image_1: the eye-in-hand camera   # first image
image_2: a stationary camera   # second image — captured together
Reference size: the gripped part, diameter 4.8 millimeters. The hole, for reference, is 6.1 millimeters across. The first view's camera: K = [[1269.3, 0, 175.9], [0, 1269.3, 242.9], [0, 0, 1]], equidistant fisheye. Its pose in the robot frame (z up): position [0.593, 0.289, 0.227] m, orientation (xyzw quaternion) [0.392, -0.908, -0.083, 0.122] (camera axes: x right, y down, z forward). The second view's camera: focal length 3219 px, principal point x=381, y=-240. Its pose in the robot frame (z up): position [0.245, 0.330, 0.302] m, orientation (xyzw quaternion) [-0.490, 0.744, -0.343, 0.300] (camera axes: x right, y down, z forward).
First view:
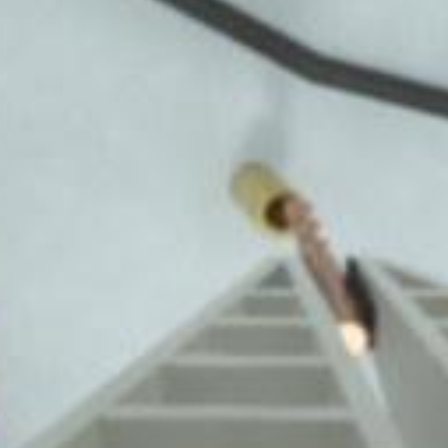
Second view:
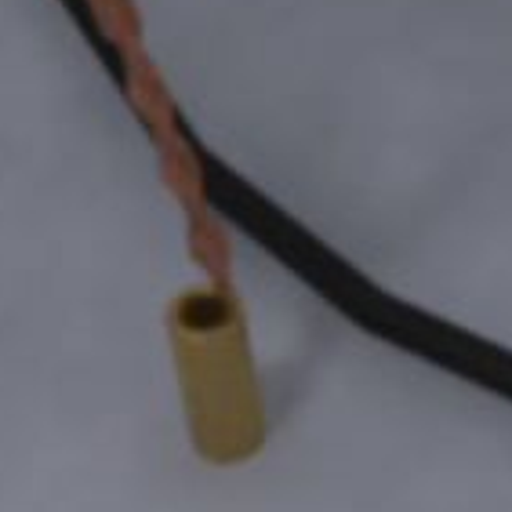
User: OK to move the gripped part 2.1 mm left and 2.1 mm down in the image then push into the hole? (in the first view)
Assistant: Not yet. Swing the gripped part's rear end 10 degrees right, pivoting on its leading end. Then make that move, and push it straight in.
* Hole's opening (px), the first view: x=281, y=213
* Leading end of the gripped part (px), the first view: x=297, y=204
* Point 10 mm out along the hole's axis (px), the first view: x=296, y=227
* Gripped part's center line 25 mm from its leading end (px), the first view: x=310, y=239
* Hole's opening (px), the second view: x=203, y=309
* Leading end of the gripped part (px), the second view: x=223, y=287
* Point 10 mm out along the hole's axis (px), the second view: x=191, y=250
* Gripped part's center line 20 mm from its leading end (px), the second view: x=174, y=162
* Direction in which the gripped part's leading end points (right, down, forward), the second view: [0.26, 0.82, 0.51]
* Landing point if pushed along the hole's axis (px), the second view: x=226, y=300
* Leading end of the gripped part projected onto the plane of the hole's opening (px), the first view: x=294, y=201
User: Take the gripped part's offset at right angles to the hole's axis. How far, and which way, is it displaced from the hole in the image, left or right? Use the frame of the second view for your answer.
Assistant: 2.9 mm right
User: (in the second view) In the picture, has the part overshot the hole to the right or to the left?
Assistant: It has overshot to the right.
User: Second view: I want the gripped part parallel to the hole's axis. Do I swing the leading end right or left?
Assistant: Left
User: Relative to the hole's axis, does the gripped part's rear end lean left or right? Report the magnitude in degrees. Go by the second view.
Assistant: 8 degrees left
